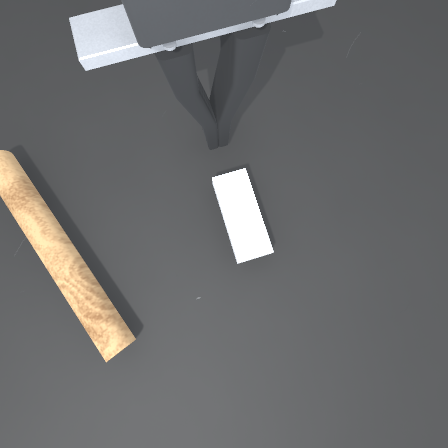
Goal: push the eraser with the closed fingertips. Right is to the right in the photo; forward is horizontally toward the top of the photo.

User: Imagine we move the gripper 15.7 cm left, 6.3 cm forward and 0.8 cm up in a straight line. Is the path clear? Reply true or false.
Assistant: true
